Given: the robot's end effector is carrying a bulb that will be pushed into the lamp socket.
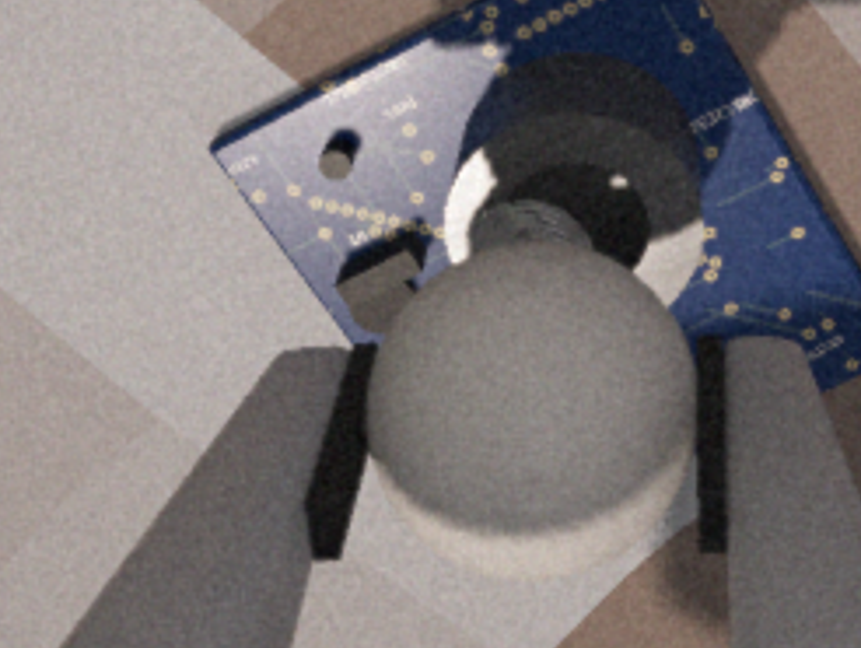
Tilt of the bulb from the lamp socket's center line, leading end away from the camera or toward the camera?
away
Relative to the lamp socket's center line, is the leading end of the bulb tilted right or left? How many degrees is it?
4° left
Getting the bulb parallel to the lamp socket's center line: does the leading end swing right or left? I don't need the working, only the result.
right
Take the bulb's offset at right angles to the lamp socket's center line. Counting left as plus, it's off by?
4.6 mm
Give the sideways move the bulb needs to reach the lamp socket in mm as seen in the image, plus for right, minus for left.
+4.6 mm
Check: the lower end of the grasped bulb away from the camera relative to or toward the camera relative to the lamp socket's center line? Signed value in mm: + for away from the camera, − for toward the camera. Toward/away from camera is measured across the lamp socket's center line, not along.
3.4
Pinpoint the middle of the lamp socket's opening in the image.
(574, 230)
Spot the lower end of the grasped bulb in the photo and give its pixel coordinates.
(524, 262)
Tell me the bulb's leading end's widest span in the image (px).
137
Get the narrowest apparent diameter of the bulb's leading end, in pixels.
126
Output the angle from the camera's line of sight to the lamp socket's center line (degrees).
29
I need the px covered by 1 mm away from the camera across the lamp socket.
8.9
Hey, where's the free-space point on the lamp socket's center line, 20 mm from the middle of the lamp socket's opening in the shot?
(567, 341)
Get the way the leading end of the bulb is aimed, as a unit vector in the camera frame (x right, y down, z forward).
[-0.13, -0.25, 0.96]
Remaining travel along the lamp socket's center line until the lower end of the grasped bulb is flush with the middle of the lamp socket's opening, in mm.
1.1 mm
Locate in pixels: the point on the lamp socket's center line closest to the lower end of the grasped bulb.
(574, 236)
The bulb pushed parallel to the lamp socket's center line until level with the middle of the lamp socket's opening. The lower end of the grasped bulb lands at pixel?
(525, 257)
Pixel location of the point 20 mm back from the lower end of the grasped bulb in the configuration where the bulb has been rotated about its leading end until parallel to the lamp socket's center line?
(510, 377)
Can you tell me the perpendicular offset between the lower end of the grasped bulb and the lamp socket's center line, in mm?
5.8
